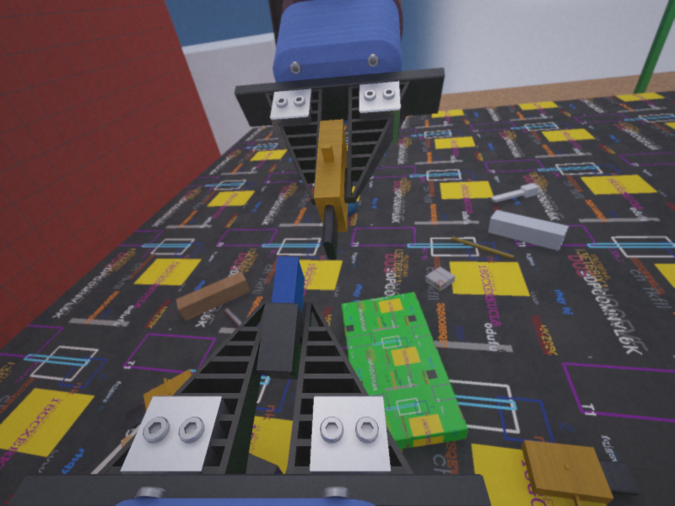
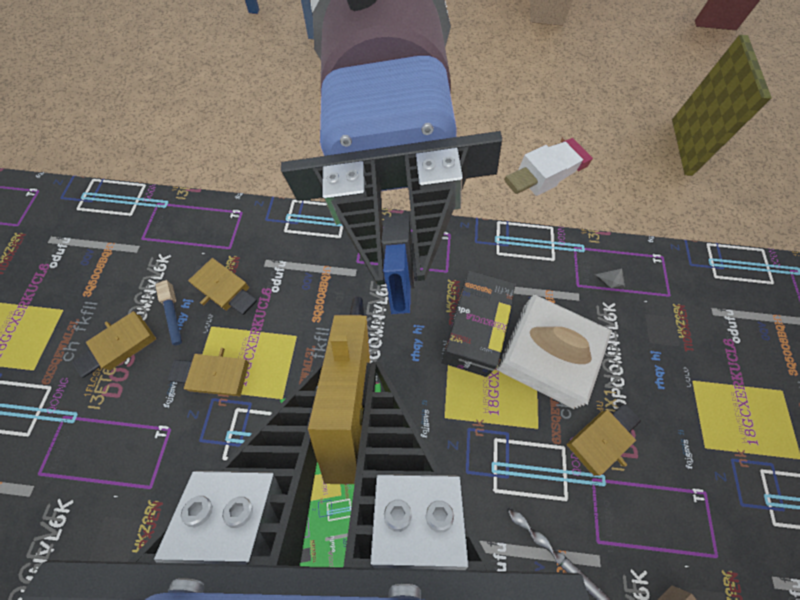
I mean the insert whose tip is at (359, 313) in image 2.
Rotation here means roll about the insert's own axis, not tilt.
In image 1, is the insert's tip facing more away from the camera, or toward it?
toward
